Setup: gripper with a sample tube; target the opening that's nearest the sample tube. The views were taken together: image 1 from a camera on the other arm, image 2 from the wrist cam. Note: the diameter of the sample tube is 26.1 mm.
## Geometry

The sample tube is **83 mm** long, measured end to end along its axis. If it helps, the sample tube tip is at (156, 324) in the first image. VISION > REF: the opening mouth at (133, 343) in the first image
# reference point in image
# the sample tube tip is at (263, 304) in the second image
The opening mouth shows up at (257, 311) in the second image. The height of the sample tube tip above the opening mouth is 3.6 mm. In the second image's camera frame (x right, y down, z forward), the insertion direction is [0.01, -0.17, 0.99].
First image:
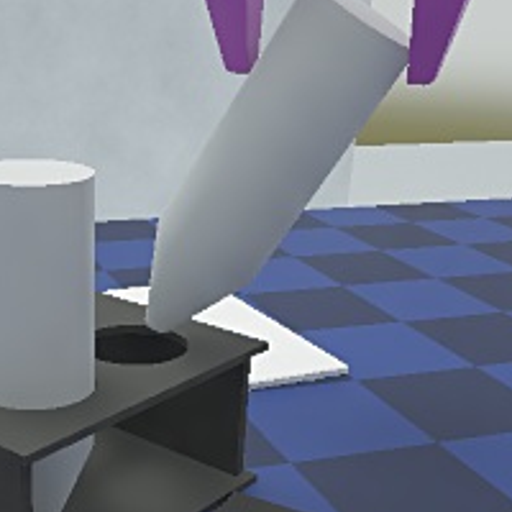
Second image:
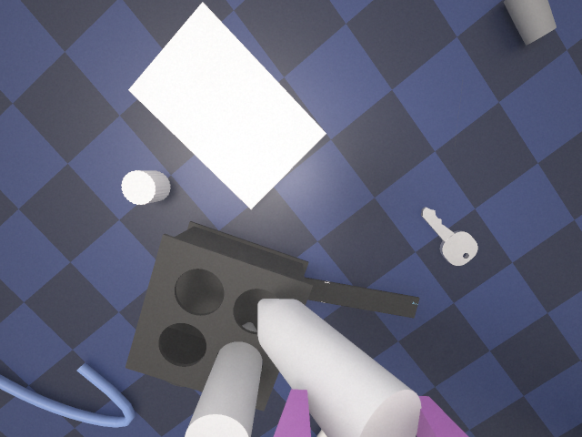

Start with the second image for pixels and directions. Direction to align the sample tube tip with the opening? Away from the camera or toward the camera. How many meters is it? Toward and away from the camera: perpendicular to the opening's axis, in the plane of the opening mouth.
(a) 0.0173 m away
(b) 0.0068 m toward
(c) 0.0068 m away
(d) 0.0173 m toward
c
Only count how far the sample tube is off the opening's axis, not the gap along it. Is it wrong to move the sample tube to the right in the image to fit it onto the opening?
Yes
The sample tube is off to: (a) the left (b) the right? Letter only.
b
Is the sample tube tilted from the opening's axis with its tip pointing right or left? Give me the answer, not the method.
left
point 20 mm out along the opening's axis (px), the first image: (135, 264)
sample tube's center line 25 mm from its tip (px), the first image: (209, 244)
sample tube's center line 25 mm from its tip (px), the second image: (286, 328)
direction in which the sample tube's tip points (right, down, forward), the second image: [-0.50, -0.15, 0.85]
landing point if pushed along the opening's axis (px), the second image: (264, 301)
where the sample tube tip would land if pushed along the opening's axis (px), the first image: (156, 337)
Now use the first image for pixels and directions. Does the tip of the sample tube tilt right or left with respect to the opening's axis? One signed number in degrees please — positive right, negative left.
-28
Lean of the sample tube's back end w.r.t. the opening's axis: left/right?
right
